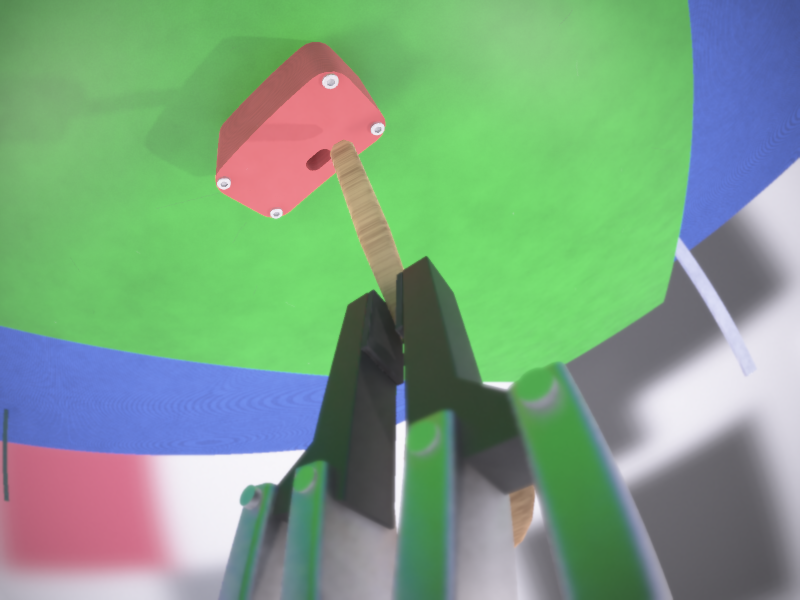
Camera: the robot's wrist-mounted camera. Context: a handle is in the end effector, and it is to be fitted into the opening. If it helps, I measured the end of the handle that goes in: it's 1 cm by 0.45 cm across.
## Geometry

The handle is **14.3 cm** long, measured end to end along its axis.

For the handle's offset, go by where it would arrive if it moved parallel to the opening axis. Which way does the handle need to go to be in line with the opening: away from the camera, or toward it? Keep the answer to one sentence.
It needs to go away from the camera.
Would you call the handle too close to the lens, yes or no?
Yes
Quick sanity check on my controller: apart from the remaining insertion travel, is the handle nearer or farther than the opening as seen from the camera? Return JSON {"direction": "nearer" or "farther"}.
{"direction": "nearer"}
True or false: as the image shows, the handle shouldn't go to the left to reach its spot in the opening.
False
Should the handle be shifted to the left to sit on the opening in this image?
Yes
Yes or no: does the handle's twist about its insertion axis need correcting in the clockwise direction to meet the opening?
No
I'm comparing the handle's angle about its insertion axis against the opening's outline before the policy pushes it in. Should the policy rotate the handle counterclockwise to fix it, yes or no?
Yes.
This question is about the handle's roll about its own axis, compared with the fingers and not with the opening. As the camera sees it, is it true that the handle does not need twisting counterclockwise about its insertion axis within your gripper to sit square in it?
No
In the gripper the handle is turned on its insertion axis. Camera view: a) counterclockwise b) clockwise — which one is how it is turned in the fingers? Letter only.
b
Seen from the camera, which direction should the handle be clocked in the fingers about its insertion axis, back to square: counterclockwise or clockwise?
counterclockwise
